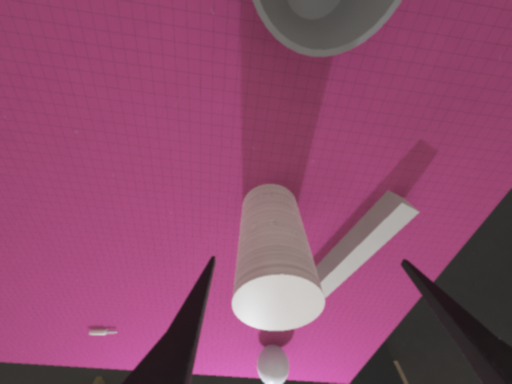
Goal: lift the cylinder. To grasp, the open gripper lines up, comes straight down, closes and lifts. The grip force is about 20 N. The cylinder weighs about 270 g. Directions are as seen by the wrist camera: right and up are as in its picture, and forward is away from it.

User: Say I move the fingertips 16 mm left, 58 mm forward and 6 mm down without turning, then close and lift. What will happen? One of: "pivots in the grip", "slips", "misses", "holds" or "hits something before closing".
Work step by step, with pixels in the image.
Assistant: Open fingertips: [209, 243] and [334, 246]
Their height above the table: 61 mm
Way in: clear.
The fingers overlap it by 50 mm from their tips.
Width at the pads: 58 mm
Once gripped, the pads press on it head-on.
Weight: about 270 g
Center of mass: [272, 243], 4 mm horizontally from the middle of where it's gripped
The pads can hold that.
Answer: holds
